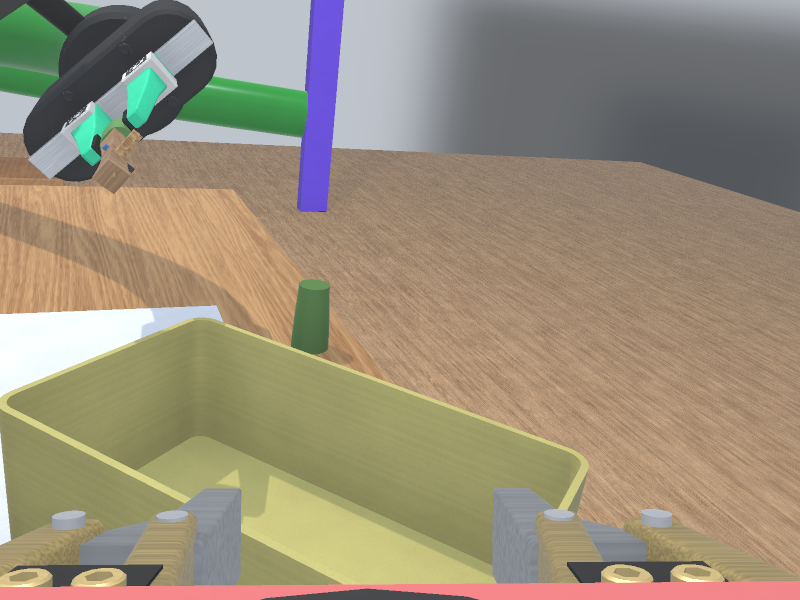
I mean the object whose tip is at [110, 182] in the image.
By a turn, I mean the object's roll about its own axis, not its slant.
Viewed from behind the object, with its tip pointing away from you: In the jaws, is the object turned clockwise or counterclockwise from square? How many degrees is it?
clockwise, 8.3 degrees
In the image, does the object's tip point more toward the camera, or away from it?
toward
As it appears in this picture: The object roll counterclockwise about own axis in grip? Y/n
yes
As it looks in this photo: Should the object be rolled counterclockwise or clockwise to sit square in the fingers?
clockwise
